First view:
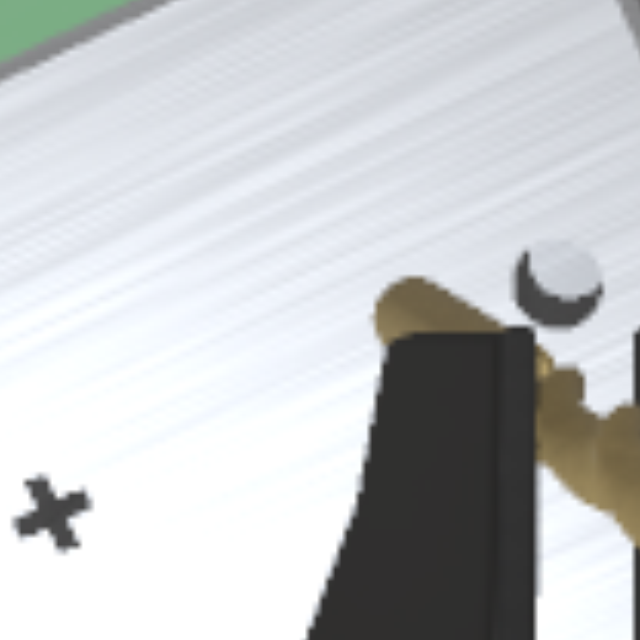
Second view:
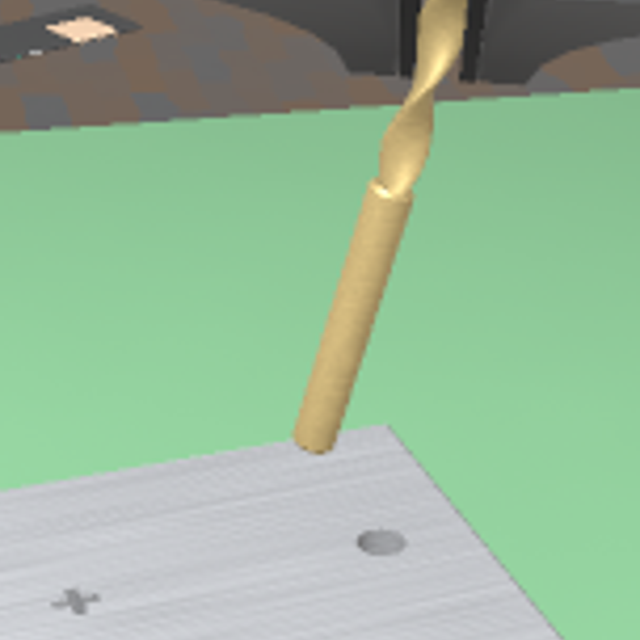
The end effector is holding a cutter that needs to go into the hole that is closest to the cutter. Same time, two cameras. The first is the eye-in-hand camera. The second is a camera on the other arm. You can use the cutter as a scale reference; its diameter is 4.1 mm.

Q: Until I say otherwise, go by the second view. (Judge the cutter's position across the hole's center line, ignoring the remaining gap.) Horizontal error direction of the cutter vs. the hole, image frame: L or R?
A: L

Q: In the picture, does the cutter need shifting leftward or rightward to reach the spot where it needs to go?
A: It needs shifting rightward.

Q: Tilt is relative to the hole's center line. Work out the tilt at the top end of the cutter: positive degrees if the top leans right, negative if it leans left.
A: +15°

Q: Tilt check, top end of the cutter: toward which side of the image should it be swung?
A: Left

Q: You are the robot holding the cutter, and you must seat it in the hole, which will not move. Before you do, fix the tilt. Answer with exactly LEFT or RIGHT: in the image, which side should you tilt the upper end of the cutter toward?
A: LEFT
